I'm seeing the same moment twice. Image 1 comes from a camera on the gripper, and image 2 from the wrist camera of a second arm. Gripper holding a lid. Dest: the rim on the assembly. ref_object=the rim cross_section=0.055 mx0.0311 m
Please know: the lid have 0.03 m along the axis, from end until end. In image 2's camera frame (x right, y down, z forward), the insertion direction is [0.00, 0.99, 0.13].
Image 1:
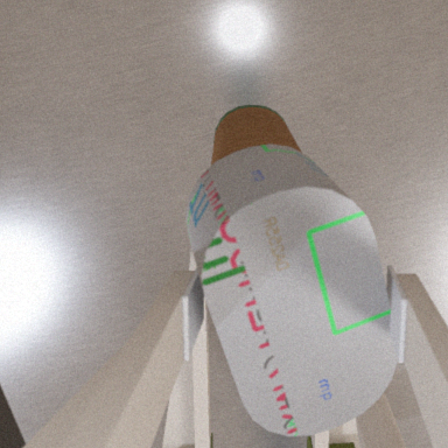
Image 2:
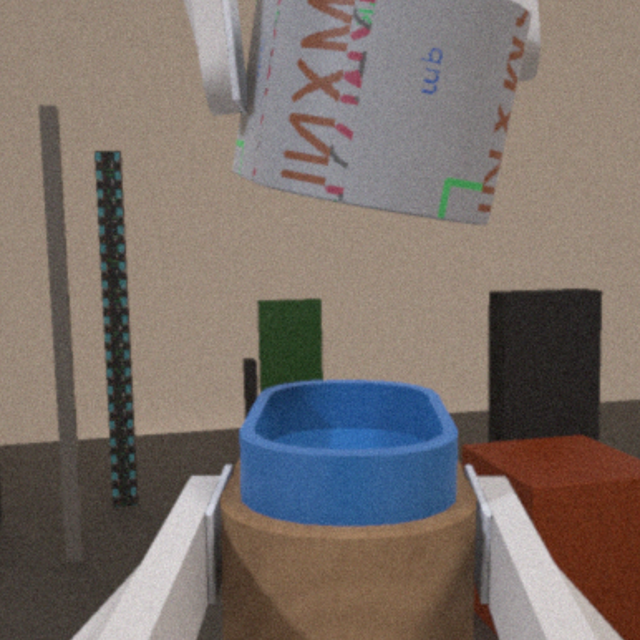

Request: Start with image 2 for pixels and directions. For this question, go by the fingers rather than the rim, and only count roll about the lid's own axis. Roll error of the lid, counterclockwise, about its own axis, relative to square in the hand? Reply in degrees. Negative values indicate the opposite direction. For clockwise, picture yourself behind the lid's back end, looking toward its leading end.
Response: +15

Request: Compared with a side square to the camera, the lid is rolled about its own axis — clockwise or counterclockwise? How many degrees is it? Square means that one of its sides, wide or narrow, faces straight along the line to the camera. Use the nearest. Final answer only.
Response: 16 degrees counterclockwise

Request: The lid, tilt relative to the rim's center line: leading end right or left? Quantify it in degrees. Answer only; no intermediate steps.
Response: 10 degrees left

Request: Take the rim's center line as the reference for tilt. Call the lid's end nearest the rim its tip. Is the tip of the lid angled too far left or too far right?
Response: Too far left

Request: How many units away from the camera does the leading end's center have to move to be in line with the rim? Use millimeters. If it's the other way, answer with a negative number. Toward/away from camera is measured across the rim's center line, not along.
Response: -11.6

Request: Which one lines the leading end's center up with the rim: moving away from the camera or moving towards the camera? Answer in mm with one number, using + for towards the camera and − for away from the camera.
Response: +11.6

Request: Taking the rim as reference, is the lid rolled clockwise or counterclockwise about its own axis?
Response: Counterclockwise

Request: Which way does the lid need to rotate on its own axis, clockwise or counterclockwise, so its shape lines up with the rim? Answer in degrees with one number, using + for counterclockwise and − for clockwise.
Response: -16

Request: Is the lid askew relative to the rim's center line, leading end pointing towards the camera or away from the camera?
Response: Away

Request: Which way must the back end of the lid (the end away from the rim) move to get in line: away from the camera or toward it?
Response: Away from the camera
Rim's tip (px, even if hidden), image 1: (265, 250)
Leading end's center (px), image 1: (273, 257)
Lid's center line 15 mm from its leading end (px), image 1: (289, 286)
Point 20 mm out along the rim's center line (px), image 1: (270, 276)
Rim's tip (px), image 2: (349, 410)
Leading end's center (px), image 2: (349, 195)
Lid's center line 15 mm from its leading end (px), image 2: (365, 103)
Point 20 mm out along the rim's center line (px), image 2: (349, 283)
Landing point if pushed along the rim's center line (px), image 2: (348, 395)
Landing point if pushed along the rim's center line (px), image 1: (265, 214)

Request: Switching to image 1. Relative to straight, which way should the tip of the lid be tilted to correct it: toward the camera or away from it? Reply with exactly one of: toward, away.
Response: away

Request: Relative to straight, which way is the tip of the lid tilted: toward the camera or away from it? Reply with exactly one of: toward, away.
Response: toward

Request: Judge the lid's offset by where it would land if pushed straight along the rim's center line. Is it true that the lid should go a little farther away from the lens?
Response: Yes

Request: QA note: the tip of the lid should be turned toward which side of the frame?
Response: Right

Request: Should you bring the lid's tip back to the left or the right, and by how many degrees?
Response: The right, 9°
